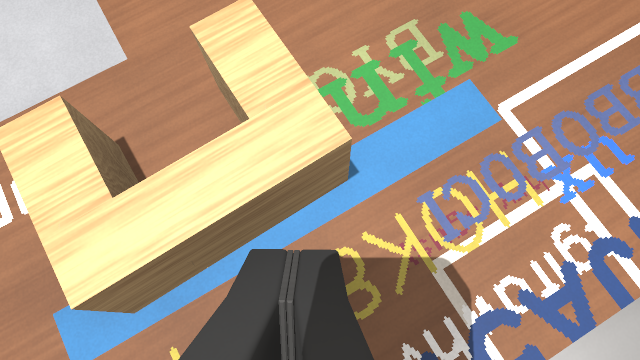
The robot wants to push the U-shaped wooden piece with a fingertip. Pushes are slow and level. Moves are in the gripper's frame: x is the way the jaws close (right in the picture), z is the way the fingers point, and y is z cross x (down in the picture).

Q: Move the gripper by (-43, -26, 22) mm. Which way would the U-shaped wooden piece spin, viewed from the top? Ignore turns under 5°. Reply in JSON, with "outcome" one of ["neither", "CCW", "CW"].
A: {"outcome": "CW"}

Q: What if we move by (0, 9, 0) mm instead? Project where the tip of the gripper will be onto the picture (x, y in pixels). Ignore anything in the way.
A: (295, 311)
